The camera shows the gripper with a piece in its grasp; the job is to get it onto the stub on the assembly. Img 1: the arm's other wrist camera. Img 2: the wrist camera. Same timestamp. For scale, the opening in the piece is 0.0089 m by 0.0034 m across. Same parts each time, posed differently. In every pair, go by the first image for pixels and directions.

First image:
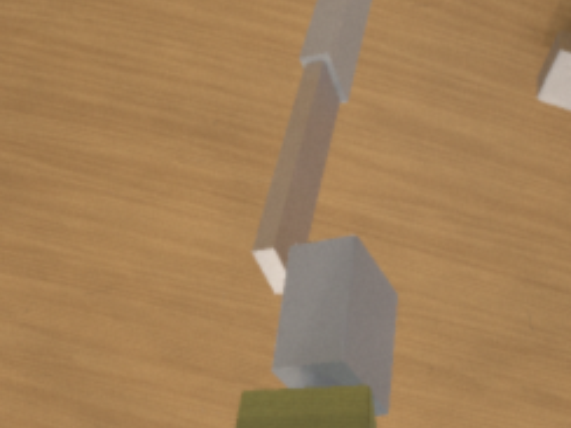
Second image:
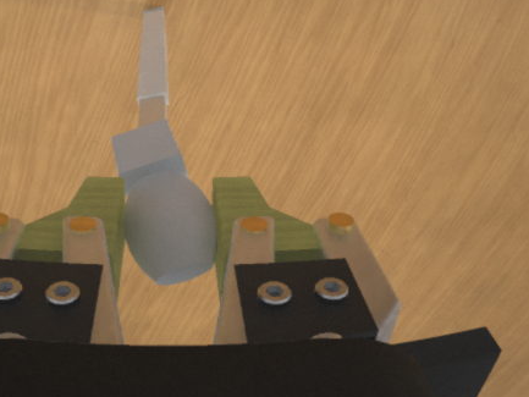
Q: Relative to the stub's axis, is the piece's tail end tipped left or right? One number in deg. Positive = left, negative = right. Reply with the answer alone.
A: -4
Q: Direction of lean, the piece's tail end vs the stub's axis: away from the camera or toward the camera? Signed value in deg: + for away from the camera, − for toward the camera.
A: +9
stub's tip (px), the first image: [274, 271]
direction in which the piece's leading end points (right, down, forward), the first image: [0.07, -0.91, 0.40]

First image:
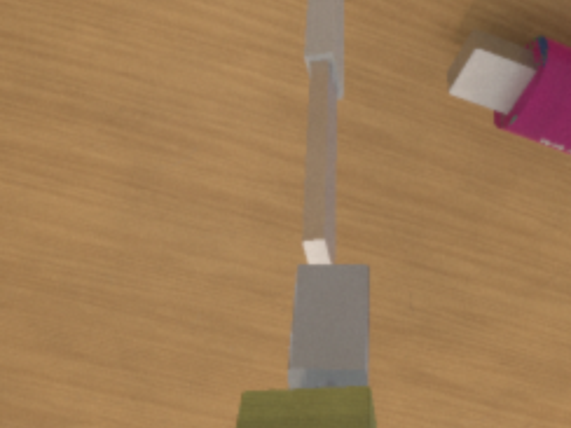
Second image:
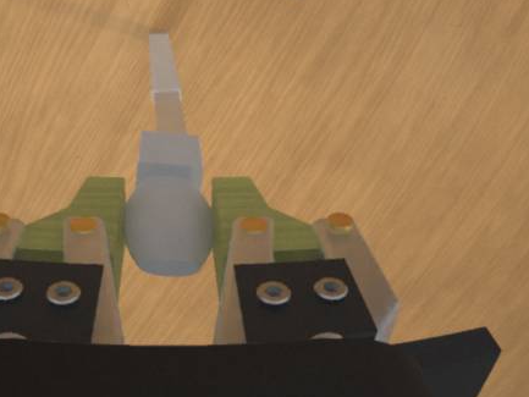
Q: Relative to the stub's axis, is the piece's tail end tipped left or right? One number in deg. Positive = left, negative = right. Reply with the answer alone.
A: +2
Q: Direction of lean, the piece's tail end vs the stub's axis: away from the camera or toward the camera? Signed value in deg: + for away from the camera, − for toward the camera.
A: -2
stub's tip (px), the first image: [318, 260]
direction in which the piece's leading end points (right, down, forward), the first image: [0.01, -0.82, 0.58]

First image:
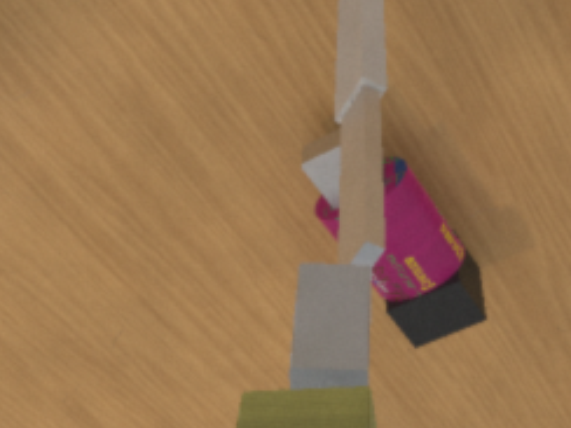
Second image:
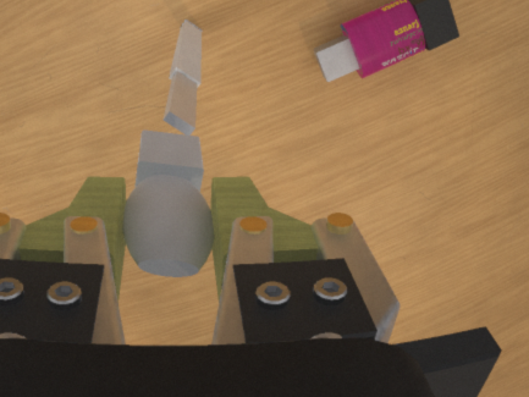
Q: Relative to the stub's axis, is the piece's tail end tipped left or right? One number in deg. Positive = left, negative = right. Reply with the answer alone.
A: +2
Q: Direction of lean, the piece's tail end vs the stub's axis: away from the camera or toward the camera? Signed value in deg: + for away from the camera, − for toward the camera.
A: +4
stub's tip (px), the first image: [361, 265]
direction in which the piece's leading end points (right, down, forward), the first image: [0.01, -0.82, 0.58]

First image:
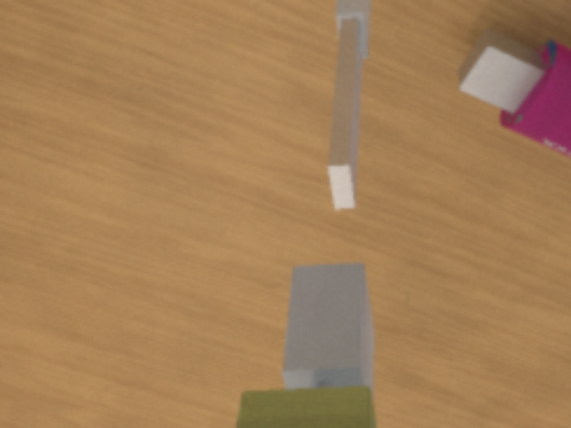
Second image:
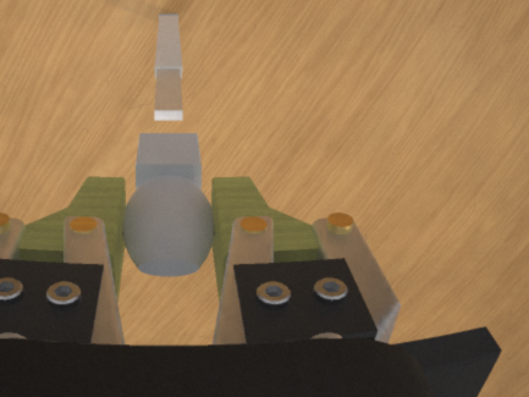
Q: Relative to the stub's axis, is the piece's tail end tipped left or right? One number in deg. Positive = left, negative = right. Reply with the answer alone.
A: 0
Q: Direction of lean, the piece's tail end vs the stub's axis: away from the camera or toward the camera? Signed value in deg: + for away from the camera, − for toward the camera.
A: 0
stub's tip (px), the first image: [341, 187]
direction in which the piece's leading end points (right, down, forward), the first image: [0.01, -0.82, 0.58]
